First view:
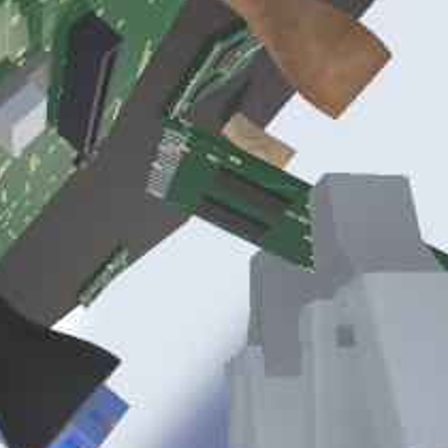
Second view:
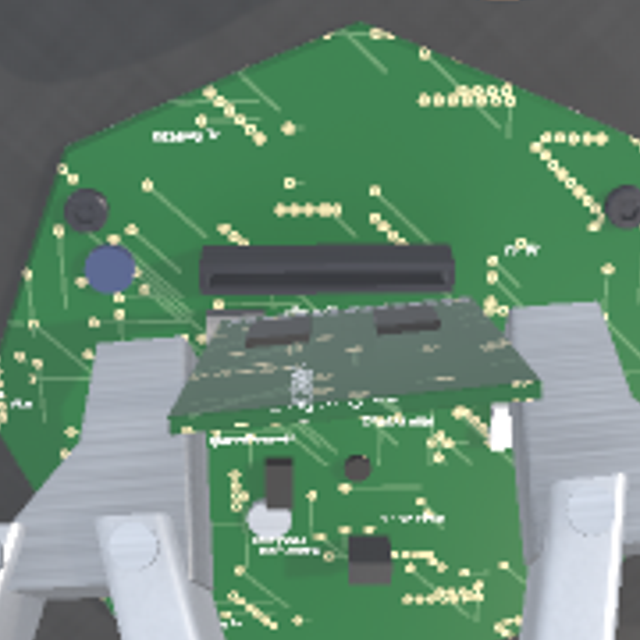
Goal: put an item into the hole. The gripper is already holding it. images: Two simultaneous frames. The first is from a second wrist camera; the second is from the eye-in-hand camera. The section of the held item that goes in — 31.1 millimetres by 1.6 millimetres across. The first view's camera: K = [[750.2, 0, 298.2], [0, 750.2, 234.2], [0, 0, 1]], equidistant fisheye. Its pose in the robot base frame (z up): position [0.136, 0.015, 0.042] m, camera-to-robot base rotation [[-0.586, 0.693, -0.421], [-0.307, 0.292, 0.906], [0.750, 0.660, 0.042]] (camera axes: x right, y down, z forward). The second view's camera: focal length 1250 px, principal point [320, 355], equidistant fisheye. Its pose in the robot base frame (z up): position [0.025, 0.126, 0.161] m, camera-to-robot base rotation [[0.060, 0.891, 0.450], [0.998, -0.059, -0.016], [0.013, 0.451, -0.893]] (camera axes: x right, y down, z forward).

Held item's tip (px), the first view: [155, 156]
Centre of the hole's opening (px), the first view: [101, 104]
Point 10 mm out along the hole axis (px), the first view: [145, 143]
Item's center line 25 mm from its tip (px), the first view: [291, 223]
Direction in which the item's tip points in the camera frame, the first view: [-0.89, -0.44, -0.16]
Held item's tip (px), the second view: [346, 314]
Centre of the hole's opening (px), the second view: [327, 279]
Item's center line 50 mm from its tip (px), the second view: [354, 402]
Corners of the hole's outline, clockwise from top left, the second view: [208, 273], [445, 271], [445, 284], [208, 287]
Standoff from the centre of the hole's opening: 12.2 mm
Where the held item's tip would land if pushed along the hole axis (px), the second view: [343, 275]
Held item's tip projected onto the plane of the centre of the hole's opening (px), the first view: [101, 108]

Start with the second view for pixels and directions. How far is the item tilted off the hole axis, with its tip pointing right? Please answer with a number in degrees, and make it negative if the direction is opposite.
0.1

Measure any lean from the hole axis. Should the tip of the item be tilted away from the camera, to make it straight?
No

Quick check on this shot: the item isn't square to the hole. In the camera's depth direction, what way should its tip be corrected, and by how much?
Toward the camera, 16.5°

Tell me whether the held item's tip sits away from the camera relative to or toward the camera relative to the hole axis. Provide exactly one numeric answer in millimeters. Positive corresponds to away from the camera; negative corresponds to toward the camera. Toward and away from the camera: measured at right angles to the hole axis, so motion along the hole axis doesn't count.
-0.3

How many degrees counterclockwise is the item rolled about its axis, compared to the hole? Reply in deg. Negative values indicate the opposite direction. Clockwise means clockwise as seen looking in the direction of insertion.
5.3

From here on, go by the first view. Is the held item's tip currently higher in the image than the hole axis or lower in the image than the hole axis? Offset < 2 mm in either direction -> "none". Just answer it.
none
